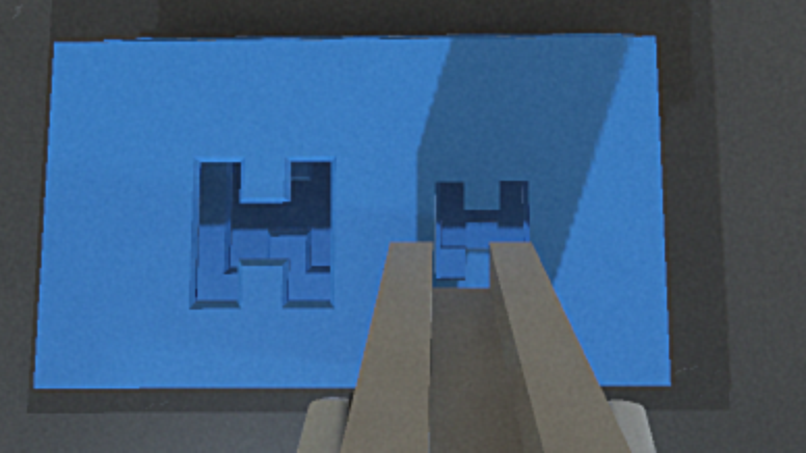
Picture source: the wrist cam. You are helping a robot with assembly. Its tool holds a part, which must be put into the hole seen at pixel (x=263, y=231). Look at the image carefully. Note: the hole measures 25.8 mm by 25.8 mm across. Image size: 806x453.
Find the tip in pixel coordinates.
(460, 317)
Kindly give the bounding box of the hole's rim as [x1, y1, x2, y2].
[194, 161, 330, 303]
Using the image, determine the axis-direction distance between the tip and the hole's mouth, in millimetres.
12.0 mm
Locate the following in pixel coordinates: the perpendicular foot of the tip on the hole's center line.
(248, 246)
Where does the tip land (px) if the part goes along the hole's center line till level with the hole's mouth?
(461, 297)
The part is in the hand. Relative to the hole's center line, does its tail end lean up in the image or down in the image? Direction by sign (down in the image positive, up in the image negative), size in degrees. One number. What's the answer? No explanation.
-1
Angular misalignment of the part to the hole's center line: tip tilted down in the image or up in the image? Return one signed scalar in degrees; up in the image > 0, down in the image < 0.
-1
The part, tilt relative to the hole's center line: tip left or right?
Left
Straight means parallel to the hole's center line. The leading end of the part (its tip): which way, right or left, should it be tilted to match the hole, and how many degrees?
Right, 2°
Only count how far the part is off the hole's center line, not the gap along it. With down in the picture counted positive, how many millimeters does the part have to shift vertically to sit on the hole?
-11.8 mm
